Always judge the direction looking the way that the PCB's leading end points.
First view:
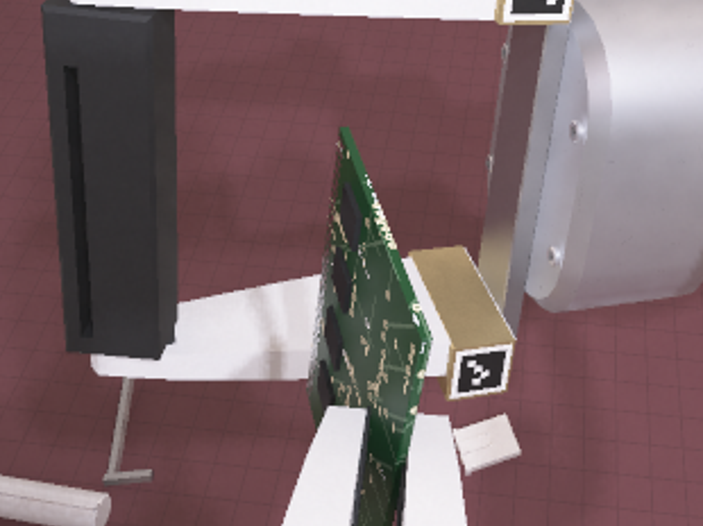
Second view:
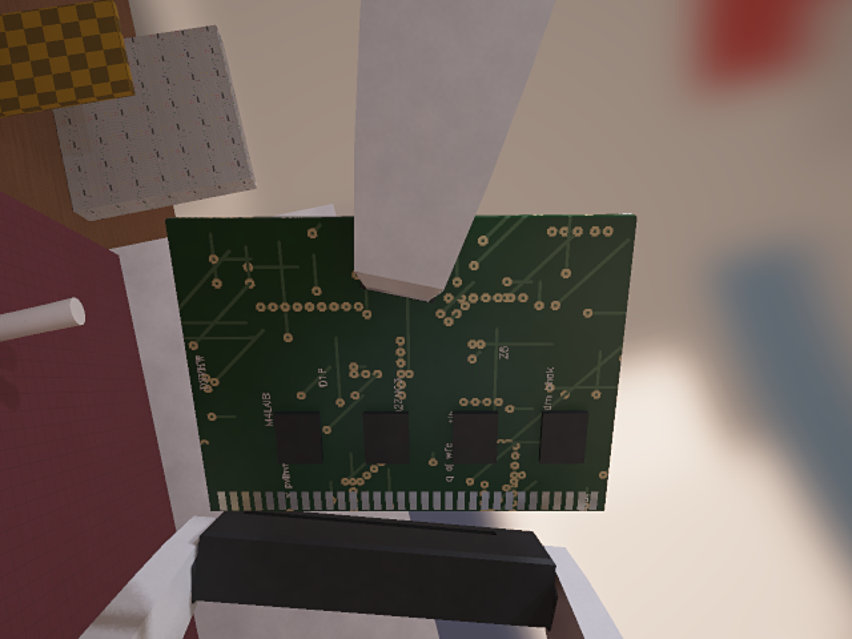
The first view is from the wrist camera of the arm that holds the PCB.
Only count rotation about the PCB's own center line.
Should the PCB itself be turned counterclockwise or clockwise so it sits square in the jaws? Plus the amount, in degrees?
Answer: 3° counterclockwise

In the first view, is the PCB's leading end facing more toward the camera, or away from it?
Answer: away
